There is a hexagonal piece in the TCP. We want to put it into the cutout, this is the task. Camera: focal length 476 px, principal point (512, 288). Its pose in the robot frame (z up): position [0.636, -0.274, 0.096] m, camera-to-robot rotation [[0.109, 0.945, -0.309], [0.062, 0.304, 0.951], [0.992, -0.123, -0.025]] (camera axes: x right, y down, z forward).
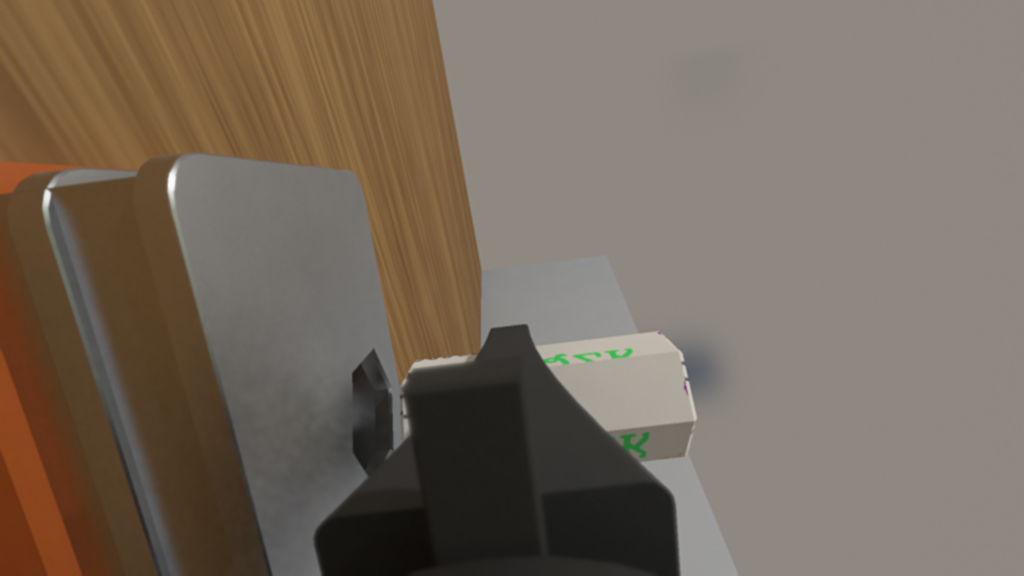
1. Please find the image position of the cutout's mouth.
(375, 415)

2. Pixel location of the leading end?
(414, 421)

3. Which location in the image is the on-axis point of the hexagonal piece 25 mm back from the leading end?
(491, 412)

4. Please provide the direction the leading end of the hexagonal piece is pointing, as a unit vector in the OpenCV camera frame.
[-0.99, 0.12, 0.03]

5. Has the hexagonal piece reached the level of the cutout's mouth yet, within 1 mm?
no

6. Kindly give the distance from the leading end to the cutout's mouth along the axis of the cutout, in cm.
1.03

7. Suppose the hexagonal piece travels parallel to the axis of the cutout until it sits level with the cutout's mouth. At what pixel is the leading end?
(383, 425)

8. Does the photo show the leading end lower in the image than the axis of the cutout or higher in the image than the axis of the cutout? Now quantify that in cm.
0.34 cm lower

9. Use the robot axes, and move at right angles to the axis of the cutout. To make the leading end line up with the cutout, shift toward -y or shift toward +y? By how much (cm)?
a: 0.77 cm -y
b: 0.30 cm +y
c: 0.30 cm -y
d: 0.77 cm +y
a

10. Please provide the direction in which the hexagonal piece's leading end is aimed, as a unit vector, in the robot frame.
[0.00, 0.00, -1.00]

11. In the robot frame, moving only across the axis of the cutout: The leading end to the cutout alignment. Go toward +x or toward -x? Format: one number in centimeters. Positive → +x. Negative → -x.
-0.28

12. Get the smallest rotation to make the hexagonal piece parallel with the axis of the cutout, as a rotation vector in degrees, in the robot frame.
[0, 0, 0]

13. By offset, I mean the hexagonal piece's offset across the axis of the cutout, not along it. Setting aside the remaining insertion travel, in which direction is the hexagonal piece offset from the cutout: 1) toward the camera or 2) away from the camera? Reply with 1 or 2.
2

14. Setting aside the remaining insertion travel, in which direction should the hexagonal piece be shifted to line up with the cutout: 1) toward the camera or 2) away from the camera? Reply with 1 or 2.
1
